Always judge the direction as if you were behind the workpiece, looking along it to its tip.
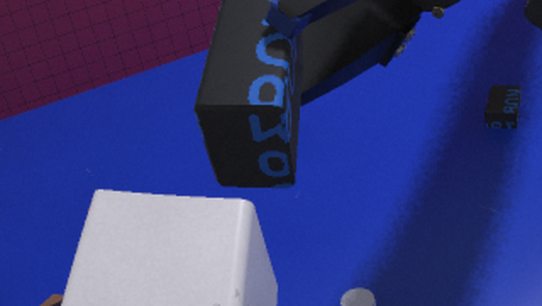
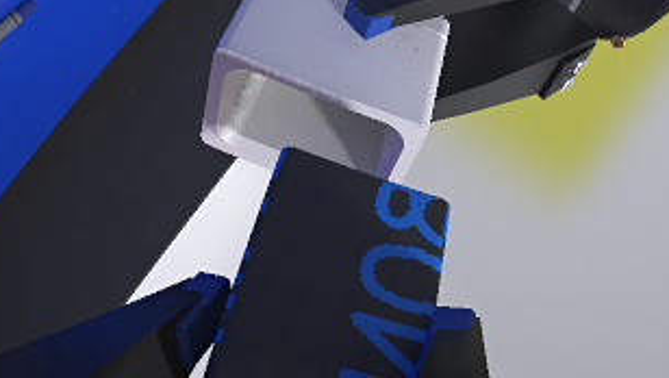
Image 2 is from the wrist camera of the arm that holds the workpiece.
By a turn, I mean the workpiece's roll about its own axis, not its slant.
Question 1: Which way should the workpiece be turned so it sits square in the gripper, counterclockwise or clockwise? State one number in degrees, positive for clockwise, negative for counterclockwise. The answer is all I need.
-24

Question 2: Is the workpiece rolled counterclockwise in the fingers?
no

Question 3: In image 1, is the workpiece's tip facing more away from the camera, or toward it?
toward
